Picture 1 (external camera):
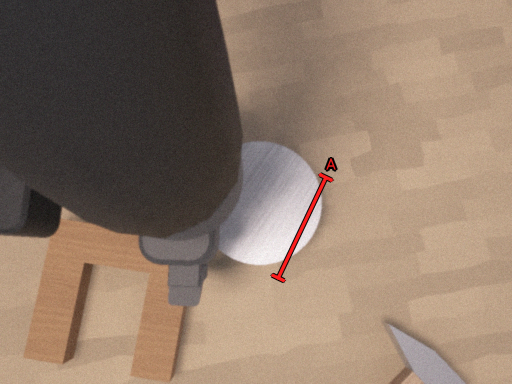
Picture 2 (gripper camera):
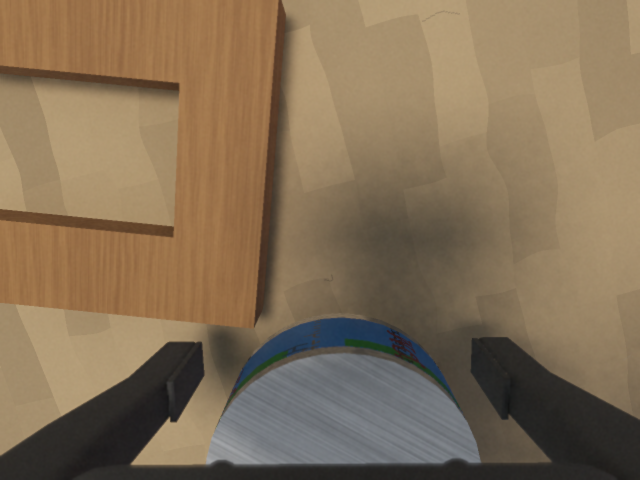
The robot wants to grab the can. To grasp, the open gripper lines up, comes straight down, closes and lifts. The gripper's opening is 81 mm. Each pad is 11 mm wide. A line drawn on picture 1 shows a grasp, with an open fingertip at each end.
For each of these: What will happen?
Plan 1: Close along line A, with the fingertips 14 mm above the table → It slips out as the fingers close.
